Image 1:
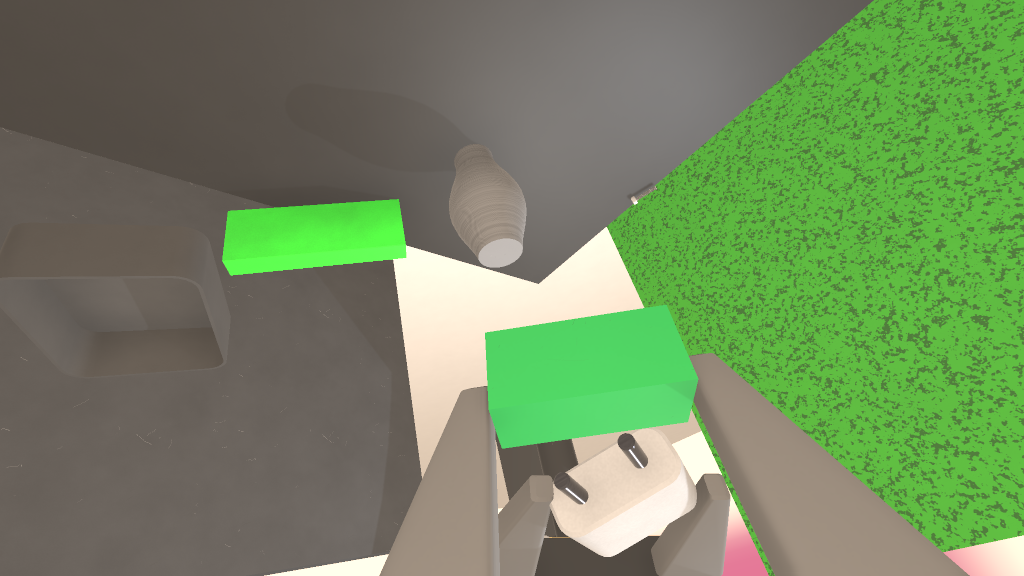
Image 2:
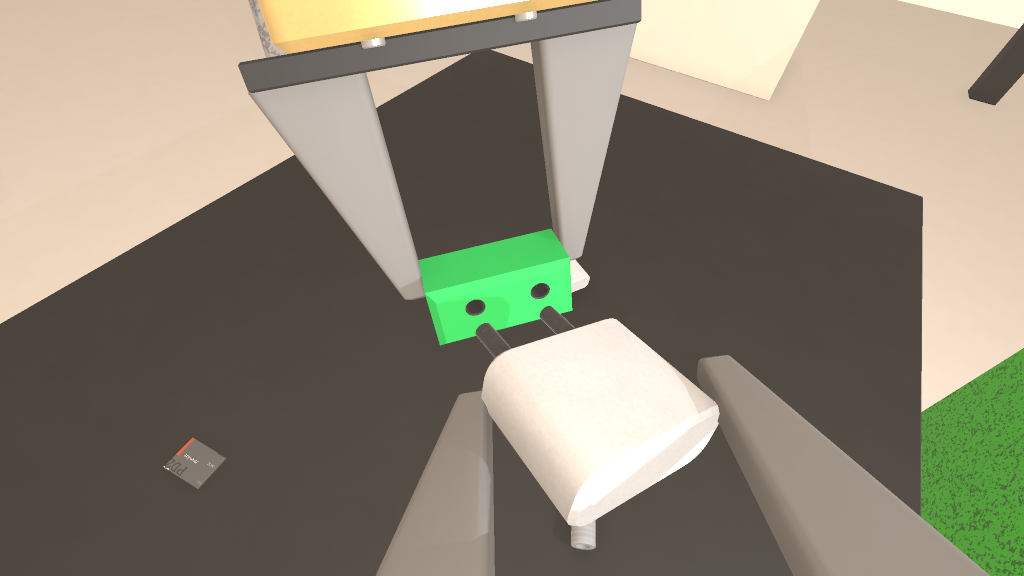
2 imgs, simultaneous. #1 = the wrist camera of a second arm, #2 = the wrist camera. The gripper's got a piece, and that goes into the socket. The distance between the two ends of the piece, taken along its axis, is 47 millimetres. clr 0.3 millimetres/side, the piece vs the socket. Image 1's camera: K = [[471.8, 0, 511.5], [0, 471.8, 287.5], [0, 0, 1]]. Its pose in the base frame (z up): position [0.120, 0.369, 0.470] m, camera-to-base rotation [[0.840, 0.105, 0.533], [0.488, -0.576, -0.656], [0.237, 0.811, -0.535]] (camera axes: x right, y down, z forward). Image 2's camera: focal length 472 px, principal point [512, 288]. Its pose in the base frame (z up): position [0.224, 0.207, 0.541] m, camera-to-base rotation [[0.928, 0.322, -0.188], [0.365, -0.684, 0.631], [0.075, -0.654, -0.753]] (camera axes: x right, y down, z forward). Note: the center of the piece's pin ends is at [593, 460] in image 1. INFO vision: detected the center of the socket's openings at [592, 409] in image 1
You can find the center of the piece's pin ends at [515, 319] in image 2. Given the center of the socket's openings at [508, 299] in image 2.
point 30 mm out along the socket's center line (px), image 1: [595, 465]
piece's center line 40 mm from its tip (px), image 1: [632, 501]
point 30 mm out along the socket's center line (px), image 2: [539, 376]
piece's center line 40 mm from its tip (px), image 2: [626, 437]
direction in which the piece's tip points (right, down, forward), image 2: [-0.54, -0.53, 0.66]
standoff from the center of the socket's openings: 15 mm
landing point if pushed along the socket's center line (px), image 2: [501, 285]
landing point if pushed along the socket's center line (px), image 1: [591, 431]
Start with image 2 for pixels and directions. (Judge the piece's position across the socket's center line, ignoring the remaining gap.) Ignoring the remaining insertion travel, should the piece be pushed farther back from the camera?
Yes.
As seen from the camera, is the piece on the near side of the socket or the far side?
near
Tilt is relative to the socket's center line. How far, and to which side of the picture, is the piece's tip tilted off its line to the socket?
17° to the left
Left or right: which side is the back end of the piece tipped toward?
Right
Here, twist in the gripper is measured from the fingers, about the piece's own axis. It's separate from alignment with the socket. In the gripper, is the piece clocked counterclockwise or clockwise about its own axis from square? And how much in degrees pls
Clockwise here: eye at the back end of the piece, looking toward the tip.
clockwise, 20 degrees
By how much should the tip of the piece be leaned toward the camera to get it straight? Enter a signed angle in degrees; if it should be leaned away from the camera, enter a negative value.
-7°
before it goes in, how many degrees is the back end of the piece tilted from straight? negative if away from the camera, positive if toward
-7°
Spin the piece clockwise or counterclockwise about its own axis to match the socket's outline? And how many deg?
counterclockwise, 16 degrees
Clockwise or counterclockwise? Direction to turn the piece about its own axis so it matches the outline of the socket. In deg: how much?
counterclockwise, 16 degrees
